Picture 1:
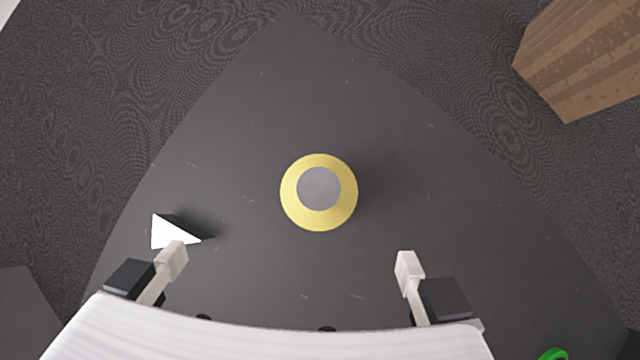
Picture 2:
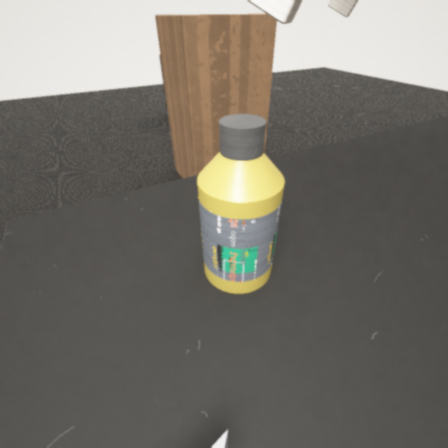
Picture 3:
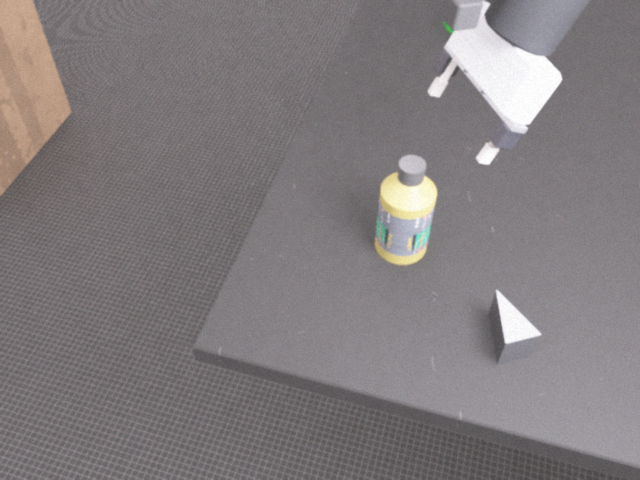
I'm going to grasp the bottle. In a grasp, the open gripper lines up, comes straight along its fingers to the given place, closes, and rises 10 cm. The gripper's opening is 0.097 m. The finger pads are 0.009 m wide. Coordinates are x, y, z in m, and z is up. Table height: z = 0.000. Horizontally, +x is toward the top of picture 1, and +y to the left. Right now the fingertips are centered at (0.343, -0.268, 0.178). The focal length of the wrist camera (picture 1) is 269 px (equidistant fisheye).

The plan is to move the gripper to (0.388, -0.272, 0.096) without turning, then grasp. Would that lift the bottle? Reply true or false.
true

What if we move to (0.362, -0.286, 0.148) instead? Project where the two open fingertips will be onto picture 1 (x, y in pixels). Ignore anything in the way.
(240, 211) and (413, 216)

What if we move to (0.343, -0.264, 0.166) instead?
(191, 246) and (381, 257)

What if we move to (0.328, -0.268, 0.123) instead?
(226, 260) and (372, 267)

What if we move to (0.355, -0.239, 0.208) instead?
(99, 224) and (334, 247)

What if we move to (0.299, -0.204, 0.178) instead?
(104, 311) and (256, 348)

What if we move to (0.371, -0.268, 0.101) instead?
(236, 197) and (367, 202)

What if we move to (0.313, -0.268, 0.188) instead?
(182, 315) and (398, 330)

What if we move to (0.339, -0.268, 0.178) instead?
(187, 259) and (395, 270)
